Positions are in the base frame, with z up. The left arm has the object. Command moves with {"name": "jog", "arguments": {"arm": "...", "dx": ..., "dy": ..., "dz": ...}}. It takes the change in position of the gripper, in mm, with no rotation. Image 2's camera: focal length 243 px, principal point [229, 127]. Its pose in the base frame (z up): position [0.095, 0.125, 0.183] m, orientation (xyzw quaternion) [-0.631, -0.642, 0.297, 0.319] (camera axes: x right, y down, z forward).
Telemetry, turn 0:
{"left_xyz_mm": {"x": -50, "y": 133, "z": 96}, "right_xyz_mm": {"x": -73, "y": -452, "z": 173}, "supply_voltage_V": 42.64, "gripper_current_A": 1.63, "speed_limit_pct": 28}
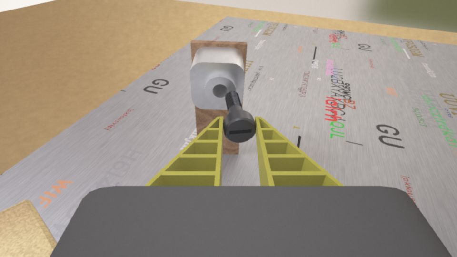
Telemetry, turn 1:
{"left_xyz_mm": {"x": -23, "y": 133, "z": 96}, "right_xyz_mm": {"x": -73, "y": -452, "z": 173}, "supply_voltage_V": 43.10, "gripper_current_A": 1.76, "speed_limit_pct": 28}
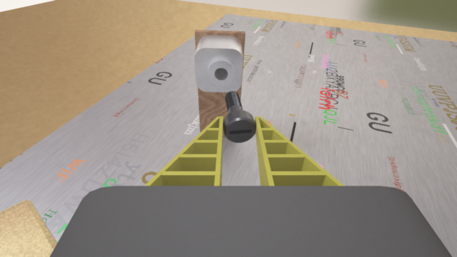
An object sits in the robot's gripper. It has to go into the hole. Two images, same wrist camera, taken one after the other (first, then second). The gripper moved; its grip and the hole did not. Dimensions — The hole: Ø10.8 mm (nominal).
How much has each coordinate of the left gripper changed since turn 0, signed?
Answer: {"x": 27, "y": 0, "z": 0}

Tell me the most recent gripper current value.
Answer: 1.76 A
